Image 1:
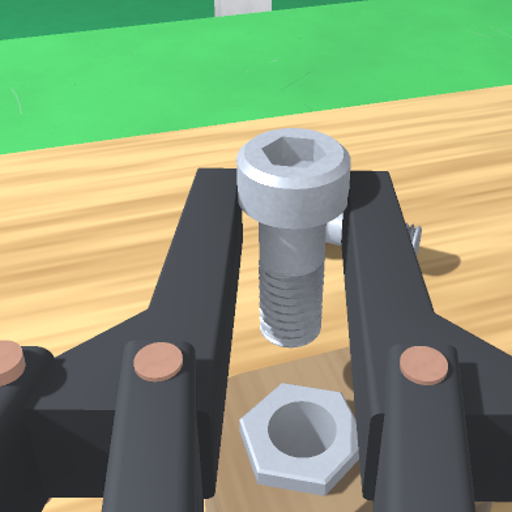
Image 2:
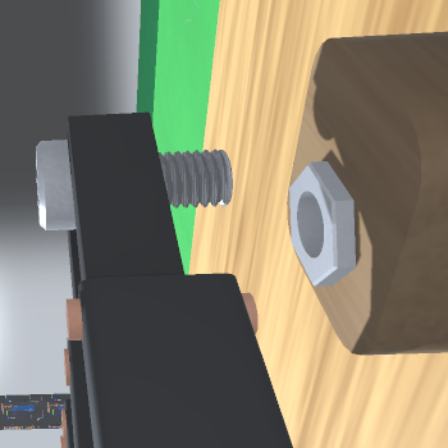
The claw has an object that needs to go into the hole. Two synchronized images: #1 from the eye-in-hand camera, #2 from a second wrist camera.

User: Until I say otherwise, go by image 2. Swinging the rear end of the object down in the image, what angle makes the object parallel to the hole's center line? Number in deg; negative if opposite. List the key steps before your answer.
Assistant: Tip at (224, 177)
30 mm back along its center line: (49, 185)
If it were straight, that would be at (49, 185)
The difference has a component of 0.0 px up in the image
At about 5.78 px/mm, that's 0.0 / 5.78 = 0.0 mm
Its rear end leans asin(0.0 / 30) = 0° that way
Answer: 0

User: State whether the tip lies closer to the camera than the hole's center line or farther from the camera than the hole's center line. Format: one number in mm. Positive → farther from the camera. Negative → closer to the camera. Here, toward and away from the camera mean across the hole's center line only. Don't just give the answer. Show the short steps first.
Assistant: Image 2: tip at (224, 177), hole at (309, 224)
Image 1: tip at (290, 326), hole at (302, 428)
Let g be the gap along the axis, d the offset away from image 2's camera, and s the offset downward in image 2
s ≈ -8.2 mm
In image 2 it looks 12.4 mm out along the axis: 0.93 g + 0.35 d + 0.01 s = 12.4
In image 1 it looks -2.4 mm across the axis (right is positive): -0.87 d - 0.5 s = -2.4
Solving: g = 10.6 mm, d = 7.5 mm
Answer: 7.5

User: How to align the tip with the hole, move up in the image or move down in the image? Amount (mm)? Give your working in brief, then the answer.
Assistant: Tip at (224, 177), hole at (309, 224)
Gap along the axis ≈ 10.5 mm
Pushed straight in, it lands at (287, 174)
Its miss has a component of 50.5 px up in the image
Scale that way ≈ 6.14 px/mm
Offset = 50.5 / 6.14 = 8.2 mm
Answer: 8.2 mm down
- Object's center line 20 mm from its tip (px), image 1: (292, 223)
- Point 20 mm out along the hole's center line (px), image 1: (305, 332)
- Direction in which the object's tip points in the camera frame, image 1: [-0.02, 0.85, 0.53]
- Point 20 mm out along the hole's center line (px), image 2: (181, 229)
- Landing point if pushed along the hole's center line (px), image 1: (289, 373)
